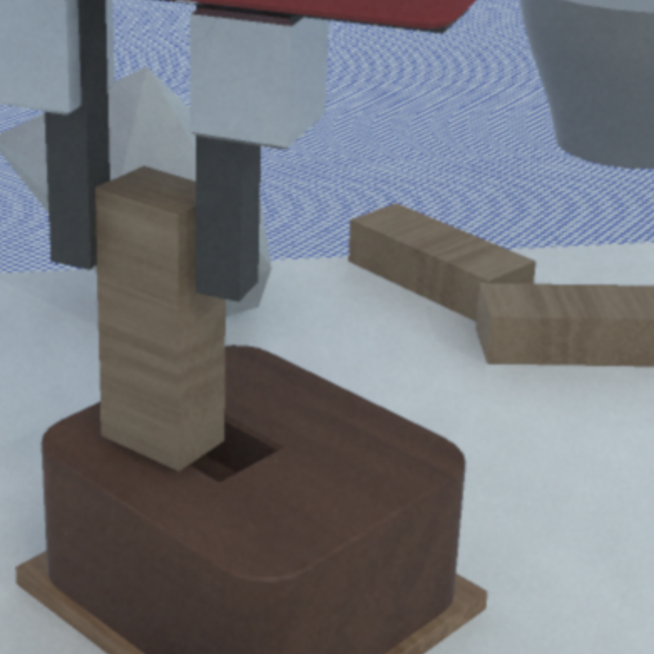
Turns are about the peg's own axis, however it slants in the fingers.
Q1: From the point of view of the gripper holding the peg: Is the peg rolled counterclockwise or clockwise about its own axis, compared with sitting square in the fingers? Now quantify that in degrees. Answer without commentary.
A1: Clockwise, 14°

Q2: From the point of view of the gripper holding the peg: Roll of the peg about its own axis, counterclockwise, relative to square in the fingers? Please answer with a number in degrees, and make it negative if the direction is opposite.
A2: -14

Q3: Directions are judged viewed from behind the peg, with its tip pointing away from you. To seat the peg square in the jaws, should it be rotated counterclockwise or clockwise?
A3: Counterclockwise
